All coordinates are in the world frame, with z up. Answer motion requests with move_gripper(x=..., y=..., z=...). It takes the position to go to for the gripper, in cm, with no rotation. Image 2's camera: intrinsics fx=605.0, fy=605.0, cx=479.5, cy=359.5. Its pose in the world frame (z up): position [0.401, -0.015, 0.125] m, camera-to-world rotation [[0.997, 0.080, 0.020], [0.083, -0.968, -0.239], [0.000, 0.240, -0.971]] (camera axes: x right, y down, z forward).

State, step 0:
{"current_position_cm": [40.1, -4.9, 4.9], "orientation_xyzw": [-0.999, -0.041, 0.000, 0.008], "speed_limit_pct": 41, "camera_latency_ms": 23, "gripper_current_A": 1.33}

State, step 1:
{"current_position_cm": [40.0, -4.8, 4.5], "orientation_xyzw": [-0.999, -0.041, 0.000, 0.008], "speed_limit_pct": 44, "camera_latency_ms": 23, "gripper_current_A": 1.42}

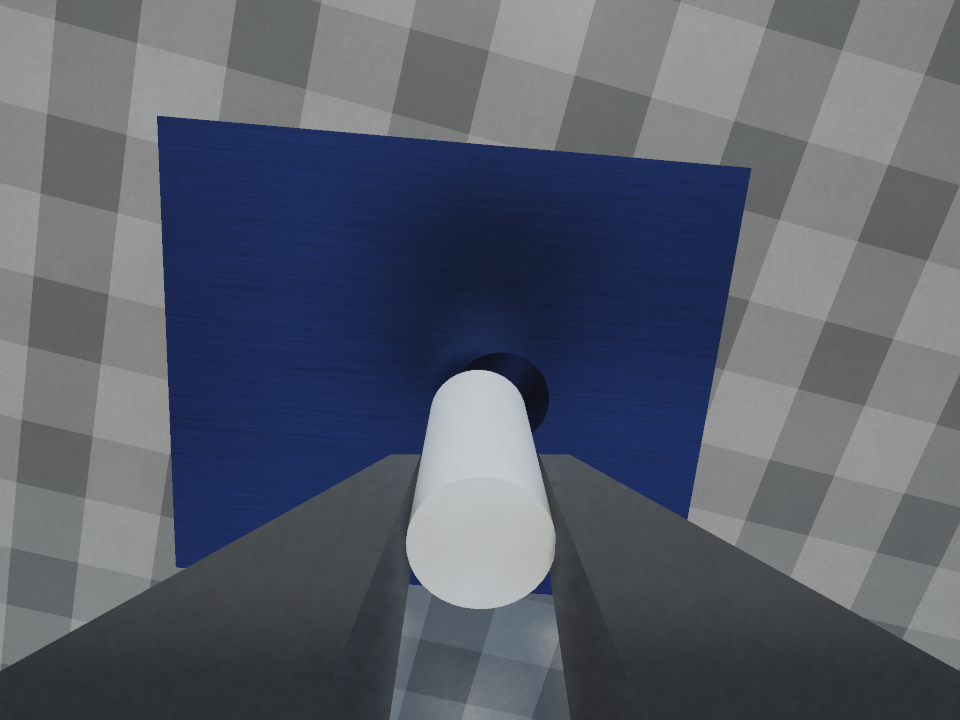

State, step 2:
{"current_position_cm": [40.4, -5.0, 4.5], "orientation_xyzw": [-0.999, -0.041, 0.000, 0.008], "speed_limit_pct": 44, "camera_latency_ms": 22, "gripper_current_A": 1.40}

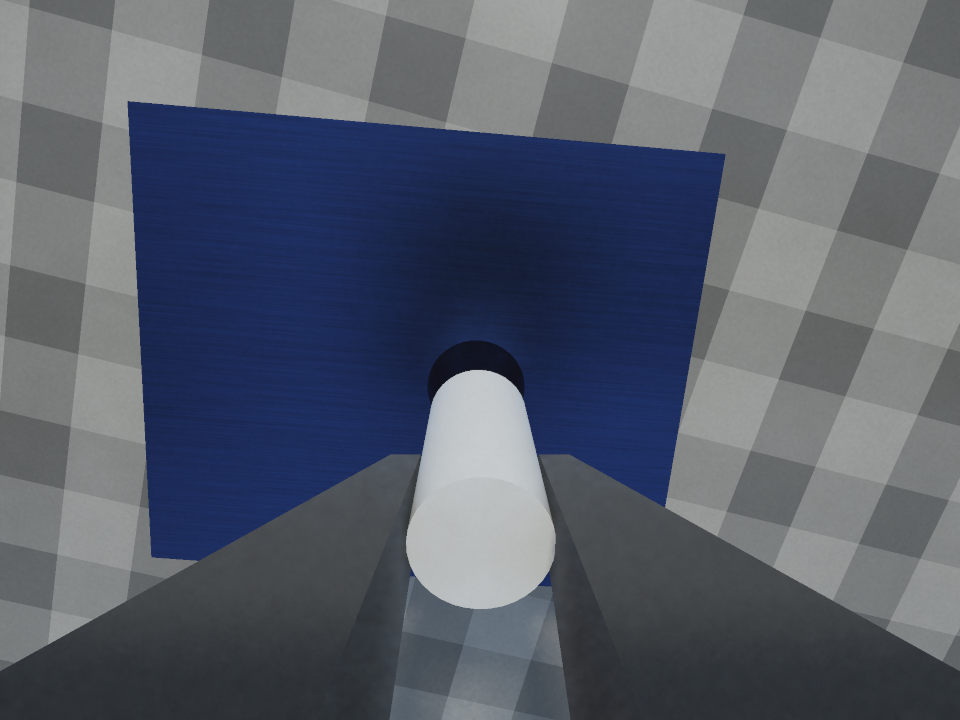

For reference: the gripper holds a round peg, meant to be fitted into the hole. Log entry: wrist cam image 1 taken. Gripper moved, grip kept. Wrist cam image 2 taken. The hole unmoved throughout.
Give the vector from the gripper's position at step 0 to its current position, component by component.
[0.3, -0.1, -0.4]

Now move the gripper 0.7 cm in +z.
move_gripper(x=40.4, y=-5.0, z=5.2)

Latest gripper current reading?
1.40 A
